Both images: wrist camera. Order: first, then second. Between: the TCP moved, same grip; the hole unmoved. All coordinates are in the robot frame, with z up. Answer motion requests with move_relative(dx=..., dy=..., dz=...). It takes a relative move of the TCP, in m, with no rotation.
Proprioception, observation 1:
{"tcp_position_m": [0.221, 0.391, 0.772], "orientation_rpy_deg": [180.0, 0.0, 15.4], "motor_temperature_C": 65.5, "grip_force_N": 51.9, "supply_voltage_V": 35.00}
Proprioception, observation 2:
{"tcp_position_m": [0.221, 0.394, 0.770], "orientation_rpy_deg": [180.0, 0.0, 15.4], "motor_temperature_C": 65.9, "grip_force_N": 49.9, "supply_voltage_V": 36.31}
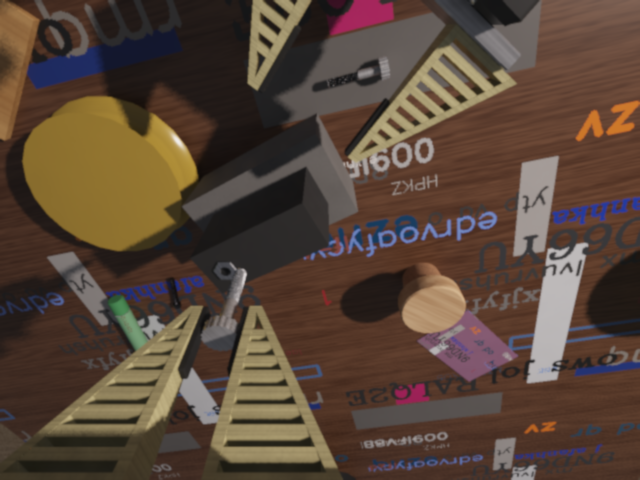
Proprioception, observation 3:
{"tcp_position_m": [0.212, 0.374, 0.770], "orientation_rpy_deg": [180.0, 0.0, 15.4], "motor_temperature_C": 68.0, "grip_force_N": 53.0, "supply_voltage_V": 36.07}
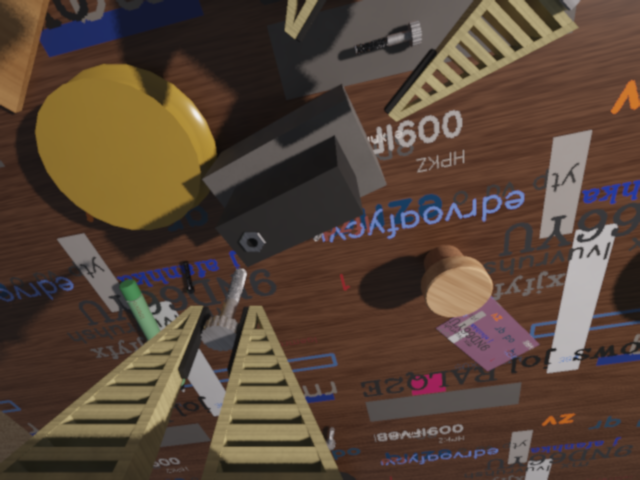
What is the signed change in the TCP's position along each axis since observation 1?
[-0.009, -0.017, -0.002]
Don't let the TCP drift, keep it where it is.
move_relative(dx=0.000, dy=0.000, dz=0.000)
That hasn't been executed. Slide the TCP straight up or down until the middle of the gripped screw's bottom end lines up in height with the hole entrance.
move_relative(dx=0.000, dy=0.000, dz=-0.022)
